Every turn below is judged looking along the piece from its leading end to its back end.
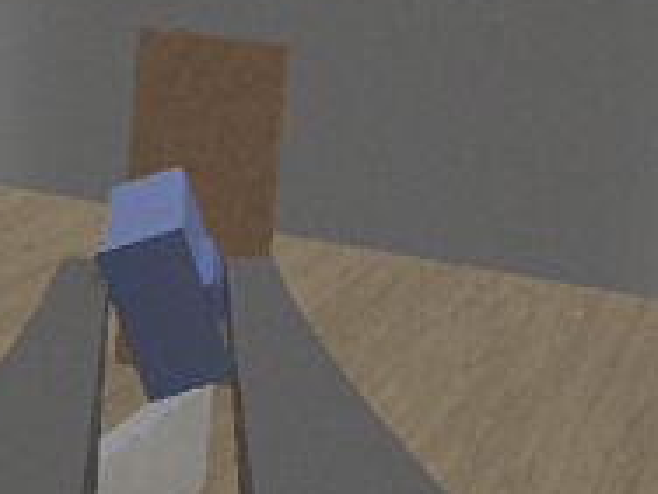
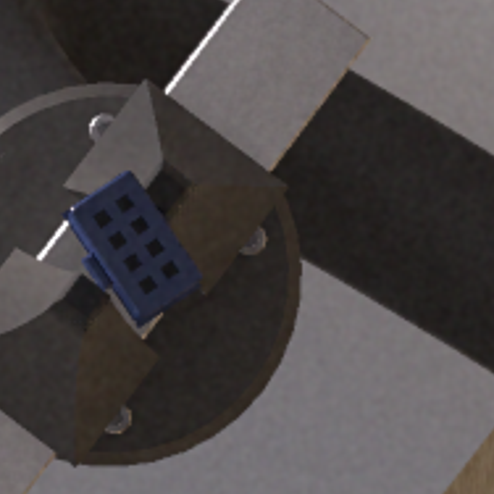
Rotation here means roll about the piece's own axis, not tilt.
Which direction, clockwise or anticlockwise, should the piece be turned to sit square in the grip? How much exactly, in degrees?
anticlockwise, 19°

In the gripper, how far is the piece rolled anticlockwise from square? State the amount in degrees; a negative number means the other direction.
-19
